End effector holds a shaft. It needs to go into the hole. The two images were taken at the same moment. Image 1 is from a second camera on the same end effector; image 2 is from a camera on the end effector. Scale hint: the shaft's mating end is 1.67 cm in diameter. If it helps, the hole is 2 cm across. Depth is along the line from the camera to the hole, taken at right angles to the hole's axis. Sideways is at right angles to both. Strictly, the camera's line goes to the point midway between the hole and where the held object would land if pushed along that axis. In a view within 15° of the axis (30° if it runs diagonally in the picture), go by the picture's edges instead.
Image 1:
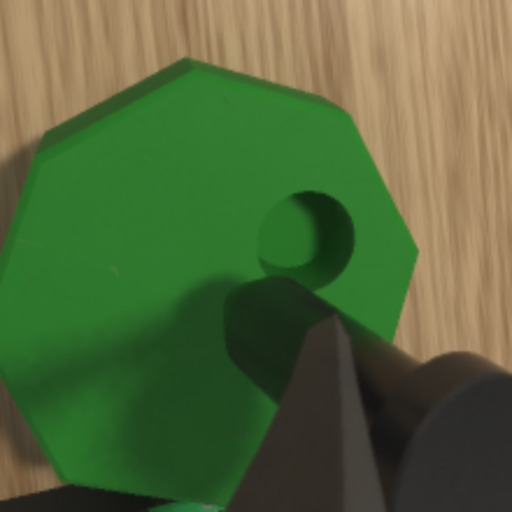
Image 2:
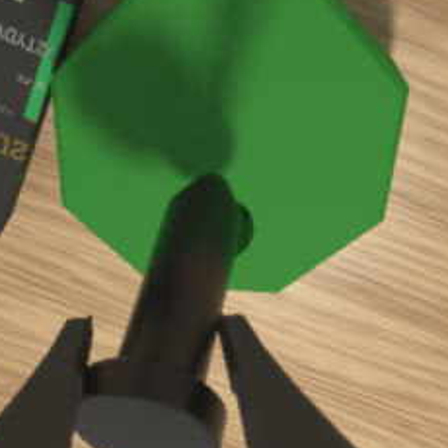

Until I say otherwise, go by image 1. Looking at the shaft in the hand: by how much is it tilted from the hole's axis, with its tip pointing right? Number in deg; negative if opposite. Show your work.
Tip at [243, 304]
50 mm back along its center line: [412, 437]
If it were straight, that would be at [303, 466]
The difference has a component of 111.3 px right
At about 8.13 px/mm, that's 111.3 / 8.13 = 13.7 mm
Its rear end leans asin(13.7 / 50) = 16° that way, so its tip points left
Final answer: -16
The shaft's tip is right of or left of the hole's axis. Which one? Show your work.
Tip at [243, 304], hole at [306, 241]
Gap along the axis ≈ 8.1 mm
Pushed straight in, it lands at [236, 287]
Its miss has a component of 83.2 px left
Scale that way ≈ 5.3 px/mm
Offset = 83.2 / 5.3 = 15.7 mm
Final answer: left
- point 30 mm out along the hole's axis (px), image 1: [348, 302]
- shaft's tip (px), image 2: [212, 186]
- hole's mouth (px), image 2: [213, 228]
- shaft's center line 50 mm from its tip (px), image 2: [160, 372]
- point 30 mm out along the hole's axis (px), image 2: [207, 300]
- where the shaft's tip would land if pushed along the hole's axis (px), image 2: [214, 170]
